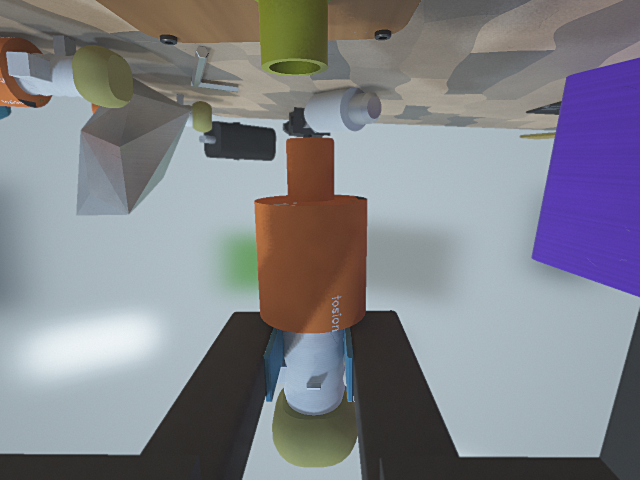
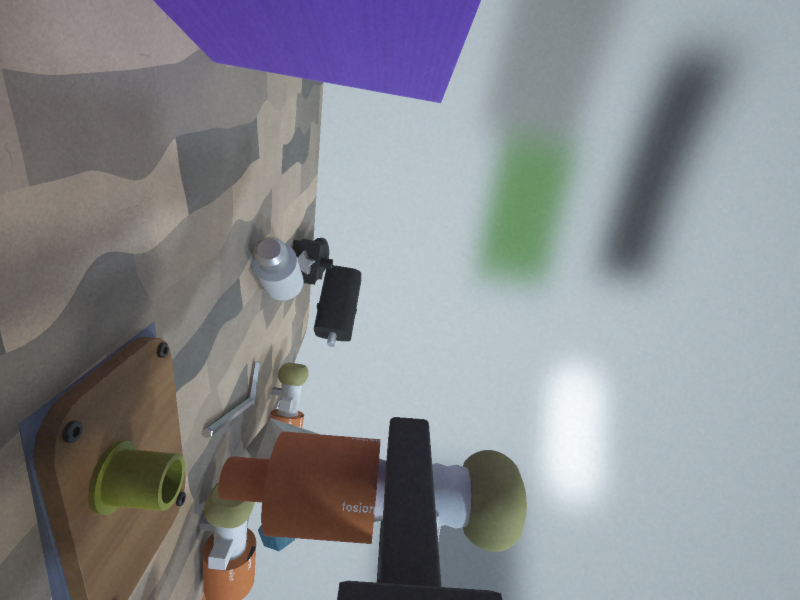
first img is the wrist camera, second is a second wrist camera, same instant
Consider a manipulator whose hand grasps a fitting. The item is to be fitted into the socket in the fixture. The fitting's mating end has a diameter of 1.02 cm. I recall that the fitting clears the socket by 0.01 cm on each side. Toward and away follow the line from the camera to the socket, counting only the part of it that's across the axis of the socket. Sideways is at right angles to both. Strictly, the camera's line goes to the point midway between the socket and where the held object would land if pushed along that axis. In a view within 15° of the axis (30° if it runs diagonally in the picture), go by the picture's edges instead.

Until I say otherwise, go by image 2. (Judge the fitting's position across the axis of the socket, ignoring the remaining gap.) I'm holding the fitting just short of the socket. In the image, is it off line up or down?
up
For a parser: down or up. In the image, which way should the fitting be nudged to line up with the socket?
down
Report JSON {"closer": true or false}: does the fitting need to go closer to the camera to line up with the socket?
{"closer": false}
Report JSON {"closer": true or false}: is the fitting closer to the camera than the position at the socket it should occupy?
{"closer": true}
